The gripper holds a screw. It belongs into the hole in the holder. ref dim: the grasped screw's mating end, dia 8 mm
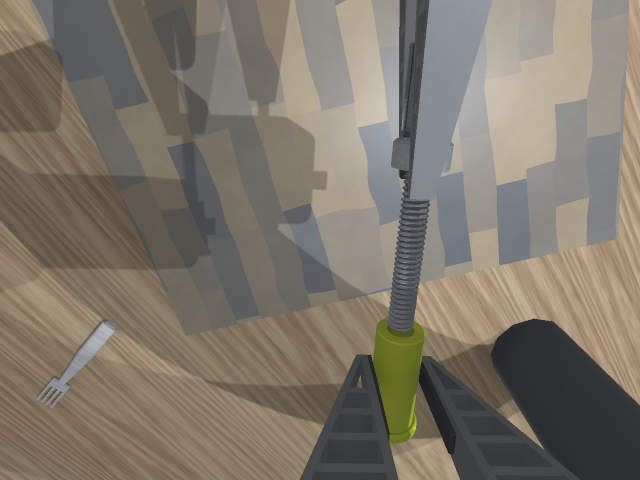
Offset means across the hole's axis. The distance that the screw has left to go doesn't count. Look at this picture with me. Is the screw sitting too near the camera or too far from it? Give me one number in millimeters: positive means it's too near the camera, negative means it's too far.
-1.2 mm
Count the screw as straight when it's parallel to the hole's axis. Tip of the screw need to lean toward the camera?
No
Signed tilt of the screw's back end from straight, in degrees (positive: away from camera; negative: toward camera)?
+2°
